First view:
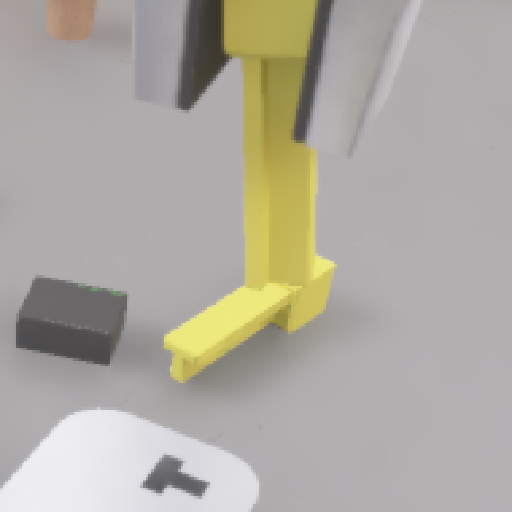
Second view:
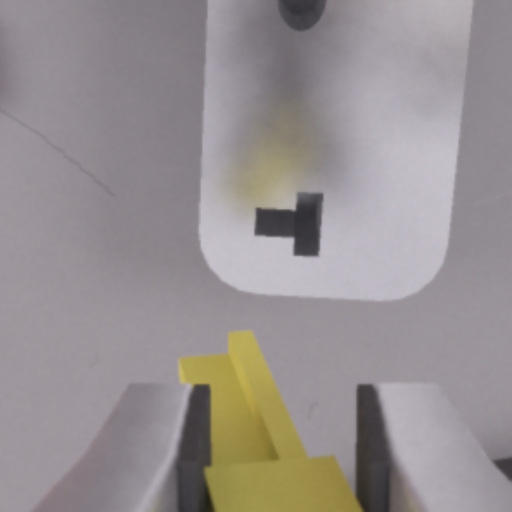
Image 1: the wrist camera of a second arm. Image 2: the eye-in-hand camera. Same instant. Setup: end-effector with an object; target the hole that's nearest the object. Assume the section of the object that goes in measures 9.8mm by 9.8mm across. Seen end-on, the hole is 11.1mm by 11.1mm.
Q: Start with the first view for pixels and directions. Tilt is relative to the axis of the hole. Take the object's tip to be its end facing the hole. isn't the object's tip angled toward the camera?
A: yes

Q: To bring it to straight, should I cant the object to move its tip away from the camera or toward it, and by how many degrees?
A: Tip away from the camera, 5°

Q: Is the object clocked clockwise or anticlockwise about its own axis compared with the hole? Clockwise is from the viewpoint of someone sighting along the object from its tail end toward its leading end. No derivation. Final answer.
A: Anticlockwise

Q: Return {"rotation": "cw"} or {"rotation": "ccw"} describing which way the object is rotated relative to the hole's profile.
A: {"rotation": "ccw"}

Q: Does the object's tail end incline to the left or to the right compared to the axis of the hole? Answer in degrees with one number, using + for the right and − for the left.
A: -11

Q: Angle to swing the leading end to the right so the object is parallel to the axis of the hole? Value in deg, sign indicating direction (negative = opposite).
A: -11

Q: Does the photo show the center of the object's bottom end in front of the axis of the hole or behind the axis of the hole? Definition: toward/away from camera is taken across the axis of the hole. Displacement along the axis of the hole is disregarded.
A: Behind

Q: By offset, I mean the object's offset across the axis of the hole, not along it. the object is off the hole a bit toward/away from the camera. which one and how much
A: away, 5.1 mm
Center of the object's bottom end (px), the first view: [282, 280]
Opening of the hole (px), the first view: [178, 480]
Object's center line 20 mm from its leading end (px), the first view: [283, 165]
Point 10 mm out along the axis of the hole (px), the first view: [186, 439]
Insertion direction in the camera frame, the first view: [-0.09, 0.72, 0.68]
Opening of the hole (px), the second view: [288, 223]
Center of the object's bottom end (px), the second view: [215, 364]
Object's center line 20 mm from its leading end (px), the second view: [239, 433]
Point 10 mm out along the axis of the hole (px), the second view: [288, 240]
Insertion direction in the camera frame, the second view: [0.00, -0.31, 0.95]
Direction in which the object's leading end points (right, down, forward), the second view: [-0.20, -0.34, 0.92]
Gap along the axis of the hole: 43.3 mm
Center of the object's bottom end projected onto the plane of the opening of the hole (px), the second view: [229, 266]
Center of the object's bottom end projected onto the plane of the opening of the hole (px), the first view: [240, 474]

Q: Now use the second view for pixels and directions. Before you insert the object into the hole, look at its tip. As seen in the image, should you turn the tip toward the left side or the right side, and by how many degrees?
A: The right side, 12 degrees

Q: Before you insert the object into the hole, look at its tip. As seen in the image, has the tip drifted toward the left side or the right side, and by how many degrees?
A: The left side, 12 degrees
